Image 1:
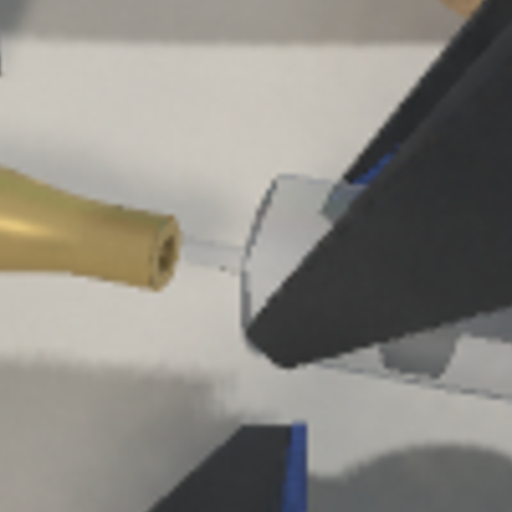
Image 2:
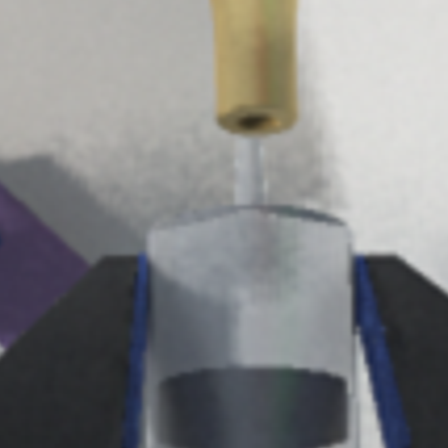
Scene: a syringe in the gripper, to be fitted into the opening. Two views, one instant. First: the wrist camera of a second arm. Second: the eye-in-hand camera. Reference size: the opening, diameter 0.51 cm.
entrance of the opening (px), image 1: [167, 254]
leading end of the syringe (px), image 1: [186, 250]
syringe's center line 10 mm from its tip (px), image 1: [257, 262]
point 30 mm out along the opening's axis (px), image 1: [382, 297]
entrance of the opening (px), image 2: [256, 122]
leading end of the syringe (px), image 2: [249, 142]
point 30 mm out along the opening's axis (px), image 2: [260, 364]
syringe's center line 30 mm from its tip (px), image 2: [252, 387]
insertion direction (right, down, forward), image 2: [0.00, -0.93, 0.38]
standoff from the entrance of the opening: 3.4 mm
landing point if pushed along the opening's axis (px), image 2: [248, 116]
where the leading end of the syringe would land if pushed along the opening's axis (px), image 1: [162, 245]
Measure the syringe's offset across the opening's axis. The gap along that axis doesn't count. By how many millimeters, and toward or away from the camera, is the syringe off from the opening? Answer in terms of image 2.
2.2 mm toward the camera.
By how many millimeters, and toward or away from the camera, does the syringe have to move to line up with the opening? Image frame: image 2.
2.2 mm away from the camera.
